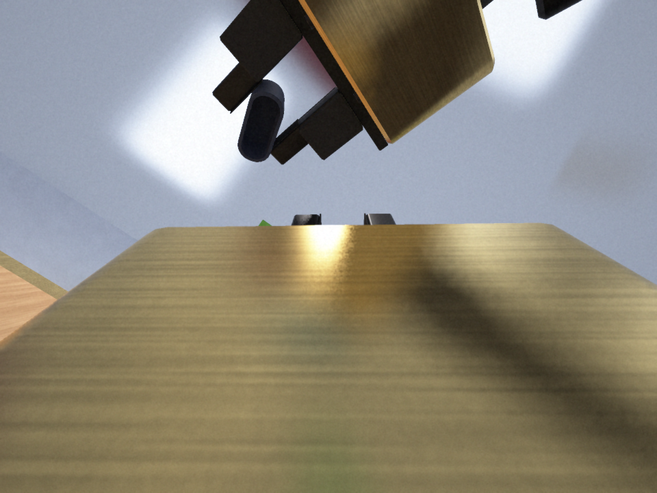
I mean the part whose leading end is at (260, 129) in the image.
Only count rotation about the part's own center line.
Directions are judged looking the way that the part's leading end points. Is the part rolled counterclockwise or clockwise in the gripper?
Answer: clockwise
